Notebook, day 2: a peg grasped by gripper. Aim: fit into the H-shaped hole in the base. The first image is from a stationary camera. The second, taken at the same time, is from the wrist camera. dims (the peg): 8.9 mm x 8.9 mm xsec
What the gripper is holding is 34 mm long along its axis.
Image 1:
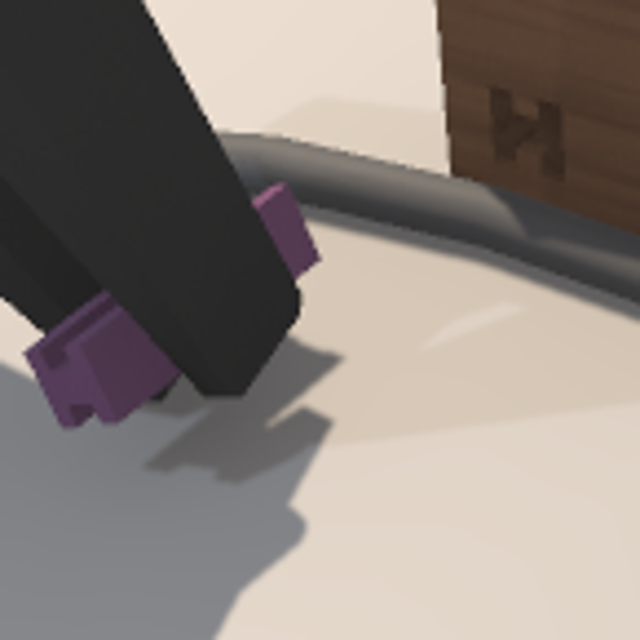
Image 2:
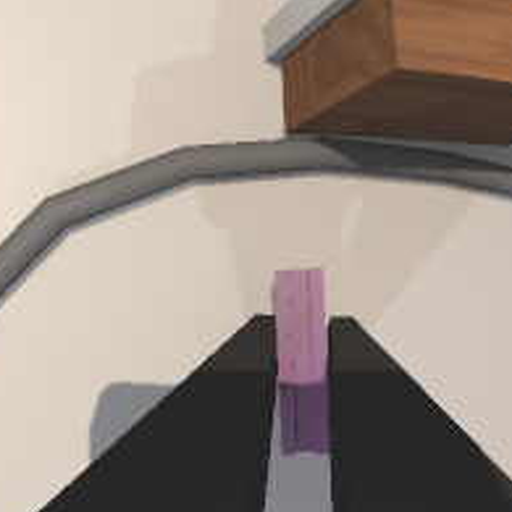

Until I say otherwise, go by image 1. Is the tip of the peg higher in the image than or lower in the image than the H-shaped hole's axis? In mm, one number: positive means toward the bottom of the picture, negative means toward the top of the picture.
-9.2
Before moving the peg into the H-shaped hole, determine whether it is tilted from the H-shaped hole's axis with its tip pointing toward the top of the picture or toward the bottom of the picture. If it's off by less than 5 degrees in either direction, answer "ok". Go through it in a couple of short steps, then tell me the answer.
Tip at (276, 226)
30 mm back along its center line: (97, 367)
If it were straight, that would be at (97, 367)
The difference has a component of 0.0 px toward the bottom of the picture
At about 10.05 px/mm, that's 0.0 / 10.05 = 0.0 mm
Its rear end leans asin(0.0 / 30) = 0° that way
So: ok
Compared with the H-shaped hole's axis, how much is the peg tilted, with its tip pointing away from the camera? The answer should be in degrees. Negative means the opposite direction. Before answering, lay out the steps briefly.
If it were straight, the peg would be seen about 50° from end-on
It's seen about 50° from end-on
Its rear end leans 50 - 50 = 0°
So: 0
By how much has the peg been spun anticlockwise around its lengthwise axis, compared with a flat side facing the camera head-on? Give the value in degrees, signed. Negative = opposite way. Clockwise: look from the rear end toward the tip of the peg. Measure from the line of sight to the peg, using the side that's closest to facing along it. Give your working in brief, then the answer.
Across its tip, its midline runs from (258, 188) to (293, 263)
Square to the camera, that would run from (250, 192) to (301, 259)
So it's rolled about 20° clockwise
So: -20
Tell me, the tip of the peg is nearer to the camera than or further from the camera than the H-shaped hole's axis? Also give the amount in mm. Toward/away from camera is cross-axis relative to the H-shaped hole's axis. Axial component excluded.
Further, 9.9 mm
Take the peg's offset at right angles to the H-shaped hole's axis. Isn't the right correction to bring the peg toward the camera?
Yes
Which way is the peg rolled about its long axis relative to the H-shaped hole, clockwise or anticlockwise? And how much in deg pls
Anticlockwise, 23 degrees
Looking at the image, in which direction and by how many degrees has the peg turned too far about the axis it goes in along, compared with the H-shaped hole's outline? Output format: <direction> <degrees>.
counterclockwise 23
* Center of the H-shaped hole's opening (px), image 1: (527, 134)
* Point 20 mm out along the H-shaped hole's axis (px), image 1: (423, 220)
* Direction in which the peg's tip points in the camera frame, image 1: [0.57, -0.58, 0.59]
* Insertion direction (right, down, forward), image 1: [0.57, -0.58, 0.59]
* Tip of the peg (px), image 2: (298, 269)
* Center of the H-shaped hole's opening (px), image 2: (355, 125)
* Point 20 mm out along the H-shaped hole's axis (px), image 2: (360, 225)
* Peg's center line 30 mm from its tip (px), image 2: (305, 428)
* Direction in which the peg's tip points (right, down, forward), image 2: [-0.04, -1.00, 0.04]
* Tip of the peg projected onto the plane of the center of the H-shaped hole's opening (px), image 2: (292, 121)
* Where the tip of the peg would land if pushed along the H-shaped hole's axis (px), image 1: (428, 106)
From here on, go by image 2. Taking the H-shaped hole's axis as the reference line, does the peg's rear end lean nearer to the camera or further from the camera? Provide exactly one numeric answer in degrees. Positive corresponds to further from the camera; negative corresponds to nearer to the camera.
0
